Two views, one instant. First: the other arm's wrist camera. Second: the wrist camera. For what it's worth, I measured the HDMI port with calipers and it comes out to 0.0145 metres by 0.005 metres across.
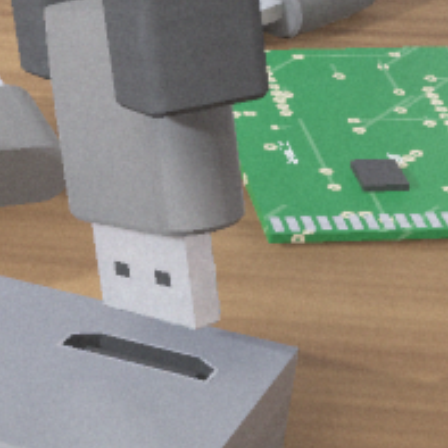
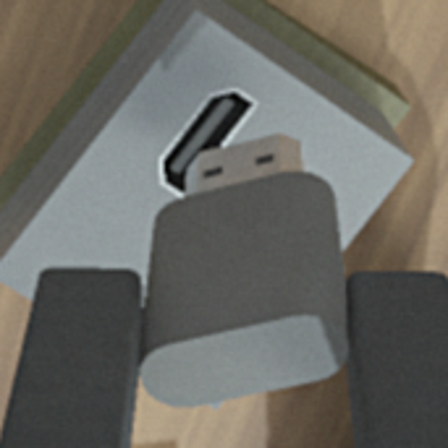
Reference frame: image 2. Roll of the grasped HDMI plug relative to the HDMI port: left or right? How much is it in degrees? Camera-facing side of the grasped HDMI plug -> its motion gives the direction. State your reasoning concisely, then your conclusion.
Across its tip, its midline runs from (188, 170) to (301, 142)
Matched to the HDMI port, that would run from (207, 192) to (282, 118)
So it's rolled about 34° right
So: Right, 34 degrees
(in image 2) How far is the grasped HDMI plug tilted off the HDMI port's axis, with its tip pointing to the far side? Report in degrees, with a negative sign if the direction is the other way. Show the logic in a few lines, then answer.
Tip at (244, 156)
20 mm back along its center line: (243, 290)
If it were straight, that would be at (276, 254)
The difference has a component of 27.7 px to the far side
At about 8.96 px/mm, that's 27.7 / 8.96 = 3.1 mm
Its tail end leans asin(3.1 / 20) = 9° that way, so its tip points to the near side
So: -9
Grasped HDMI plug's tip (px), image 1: (167, 312)
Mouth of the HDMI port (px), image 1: (140, 353)
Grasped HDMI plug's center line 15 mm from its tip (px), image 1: (146, 152)
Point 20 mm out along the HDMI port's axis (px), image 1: (166, 153)
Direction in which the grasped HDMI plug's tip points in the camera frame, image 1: [0.15, 0.96, 0.26]
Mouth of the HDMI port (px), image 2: (202, 138)
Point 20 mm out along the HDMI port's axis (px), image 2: (226, 228)
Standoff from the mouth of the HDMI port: 6.1 mm
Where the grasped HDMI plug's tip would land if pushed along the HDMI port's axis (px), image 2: (236, 132)
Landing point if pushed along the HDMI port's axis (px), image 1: (159, 372)
